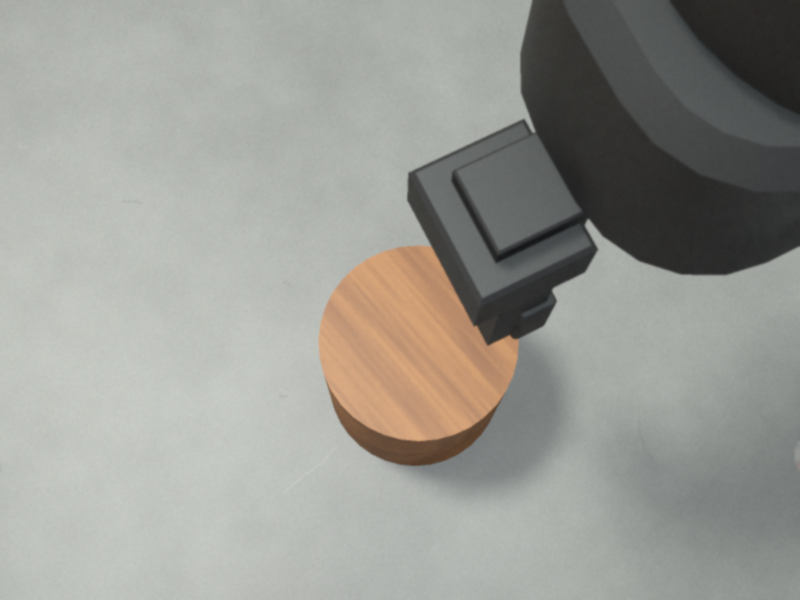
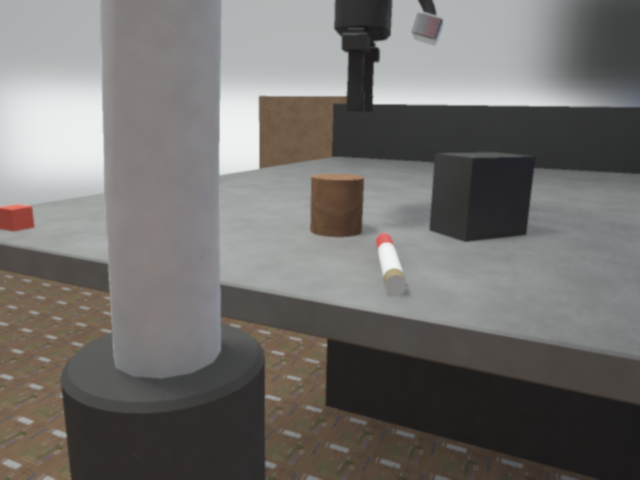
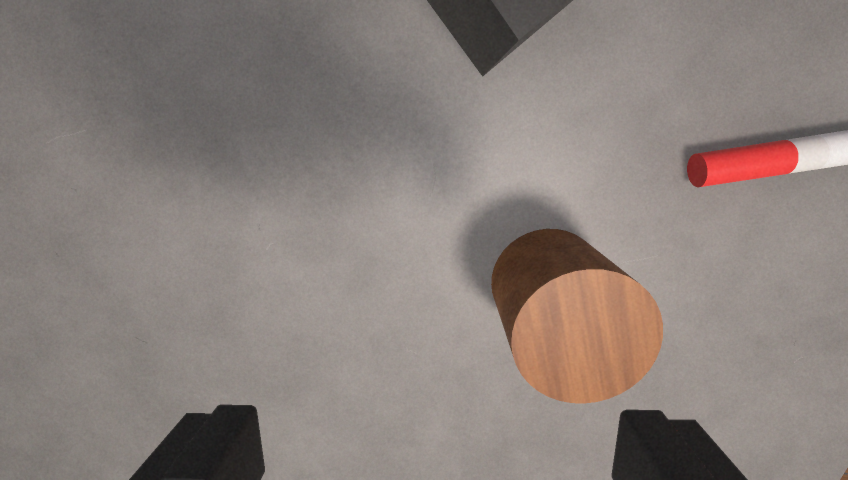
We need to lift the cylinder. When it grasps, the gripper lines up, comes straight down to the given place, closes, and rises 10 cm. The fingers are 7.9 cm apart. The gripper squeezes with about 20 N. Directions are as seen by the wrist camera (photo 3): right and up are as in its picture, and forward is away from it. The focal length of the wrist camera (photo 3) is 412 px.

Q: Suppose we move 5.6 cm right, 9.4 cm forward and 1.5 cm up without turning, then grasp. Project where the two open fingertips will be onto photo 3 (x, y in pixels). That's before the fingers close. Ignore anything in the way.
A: (466, 305) and (642, 306)

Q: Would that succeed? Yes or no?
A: Yes

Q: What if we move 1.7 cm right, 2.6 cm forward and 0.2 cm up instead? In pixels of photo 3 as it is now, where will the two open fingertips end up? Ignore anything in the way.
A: (357, 388) and (633, 391)
